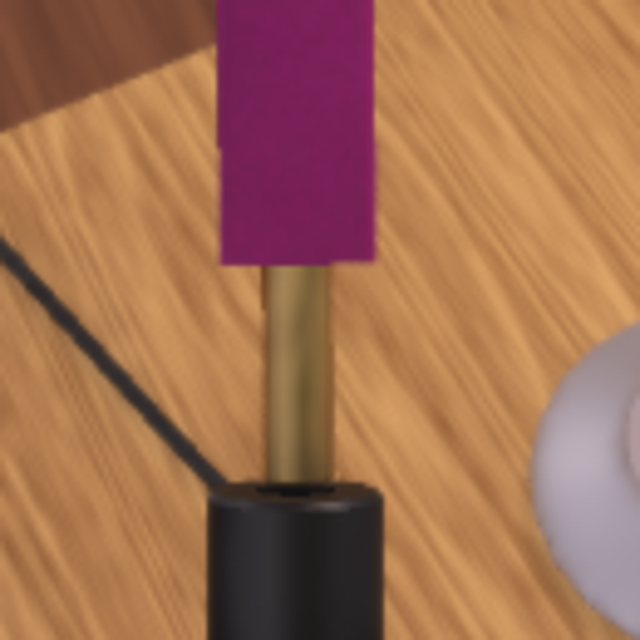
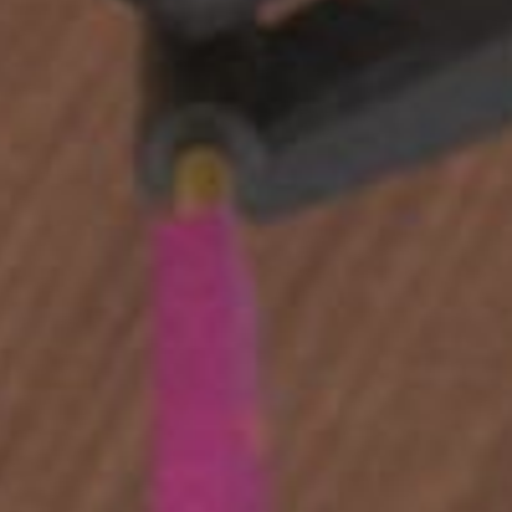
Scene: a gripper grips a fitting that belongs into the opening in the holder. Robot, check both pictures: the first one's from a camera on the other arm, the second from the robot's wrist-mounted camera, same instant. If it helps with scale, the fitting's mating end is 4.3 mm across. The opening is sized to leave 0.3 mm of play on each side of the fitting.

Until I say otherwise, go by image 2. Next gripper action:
It's lined up and straight, so slide it straight in.
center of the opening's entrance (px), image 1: (295, 490)
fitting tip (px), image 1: (298, 478)
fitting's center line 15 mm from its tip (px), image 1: (297, 229)
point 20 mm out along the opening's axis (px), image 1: (295, 158)
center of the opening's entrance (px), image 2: (201, 165)
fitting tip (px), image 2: (202, 167)
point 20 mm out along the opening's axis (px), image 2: (205, 318)
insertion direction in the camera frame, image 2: [-0.03, -0.45, 0.89]
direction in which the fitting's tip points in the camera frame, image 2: [-0.03, -0.45, 0.89]
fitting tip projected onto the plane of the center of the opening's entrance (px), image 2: (202, 162)
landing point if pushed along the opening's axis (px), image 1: (298, 490)
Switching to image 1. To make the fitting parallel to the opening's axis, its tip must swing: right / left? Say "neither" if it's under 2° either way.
neither
